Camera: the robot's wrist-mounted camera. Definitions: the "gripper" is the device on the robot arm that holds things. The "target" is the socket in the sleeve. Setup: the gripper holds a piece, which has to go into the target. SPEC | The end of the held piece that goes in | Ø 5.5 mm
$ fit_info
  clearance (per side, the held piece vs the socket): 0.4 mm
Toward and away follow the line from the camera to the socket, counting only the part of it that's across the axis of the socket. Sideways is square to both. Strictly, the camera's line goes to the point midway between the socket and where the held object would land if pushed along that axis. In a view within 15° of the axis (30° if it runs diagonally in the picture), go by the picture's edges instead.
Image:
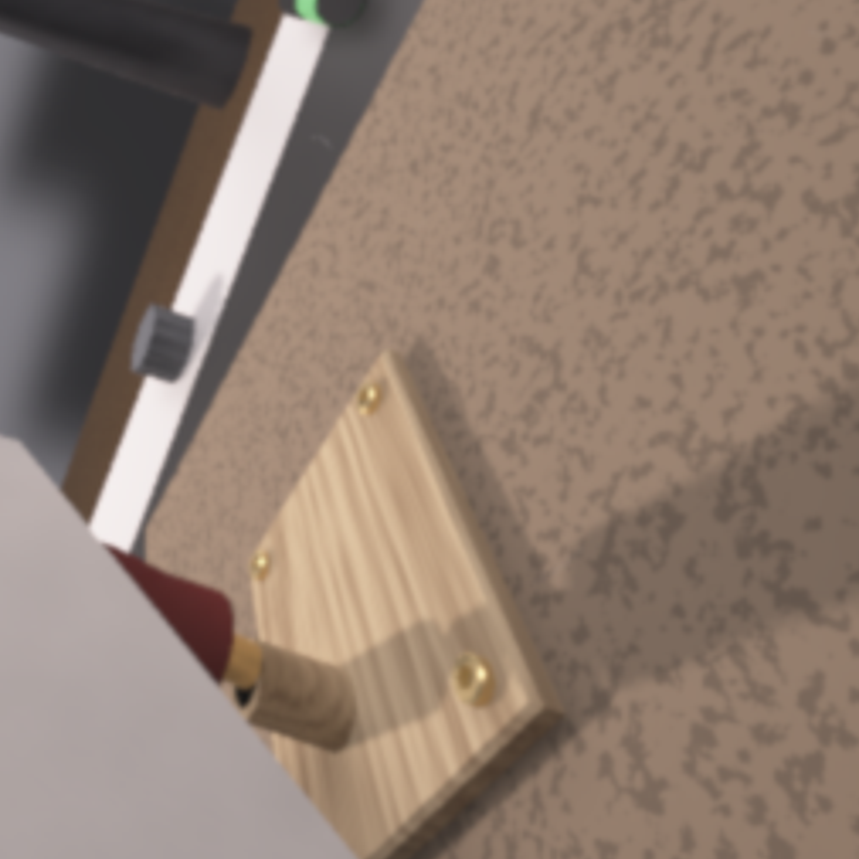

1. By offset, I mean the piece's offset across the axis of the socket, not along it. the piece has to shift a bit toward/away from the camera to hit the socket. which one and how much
away, 3.5 mm

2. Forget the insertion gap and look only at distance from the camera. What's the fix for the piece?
Move it away from the camera.

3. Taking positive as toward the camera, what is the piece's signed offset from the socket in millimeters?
+3.5 mm

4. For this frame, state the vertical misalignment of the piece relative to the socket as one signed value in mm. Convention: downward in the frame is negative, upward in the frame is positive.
+1.6 mm

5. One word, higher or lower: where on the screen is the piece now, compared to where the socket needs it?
higher

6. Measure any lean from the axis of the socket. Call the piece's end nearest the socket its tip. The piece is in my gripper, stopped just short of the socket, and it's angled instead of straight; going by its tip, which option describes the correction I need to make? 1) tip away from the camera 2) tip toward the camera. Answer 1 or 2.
2

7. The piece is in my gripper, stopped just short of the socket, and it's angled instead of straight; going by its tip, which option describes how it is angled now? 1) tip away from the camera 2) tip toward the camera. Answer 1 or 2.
1

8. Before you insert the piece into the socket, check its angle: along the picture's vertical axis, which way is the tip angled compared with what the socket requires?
Down

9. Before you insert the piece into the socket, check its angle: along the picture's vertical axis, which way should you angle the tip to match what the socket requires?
Up
